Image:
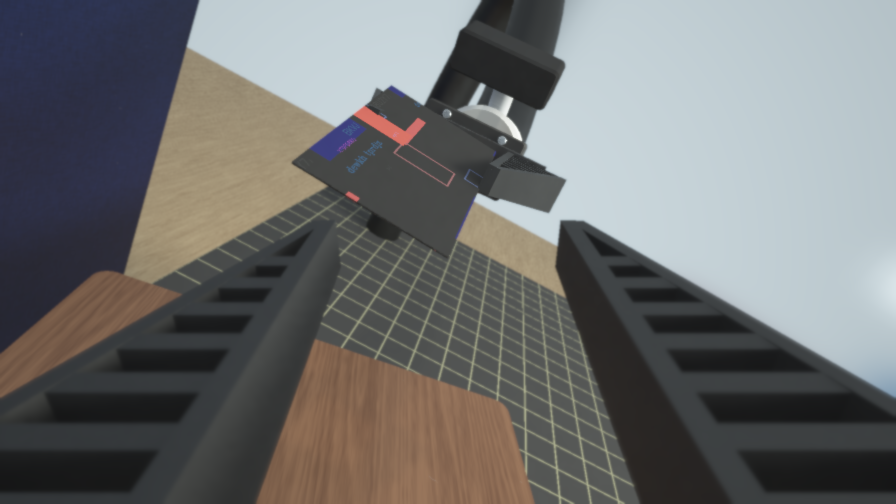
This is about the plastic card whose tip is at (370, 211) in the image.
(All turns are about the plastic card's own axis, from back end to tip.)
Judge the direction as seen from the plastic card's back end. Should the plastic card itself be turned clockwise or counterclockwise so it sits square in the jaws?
clockwise
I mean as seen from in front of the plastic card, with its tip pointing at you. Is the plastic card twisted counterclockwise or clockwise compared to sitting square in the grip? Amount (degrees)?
clockwise, 9 degrees
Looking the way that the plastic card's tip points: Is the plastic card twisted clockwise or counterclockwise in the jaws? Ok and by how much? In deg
counterclockwise, 9 degrees
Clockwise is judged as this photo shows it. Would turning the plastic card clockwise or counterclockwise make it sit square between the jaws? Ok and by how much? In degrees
counterclockwise, 9 degrees
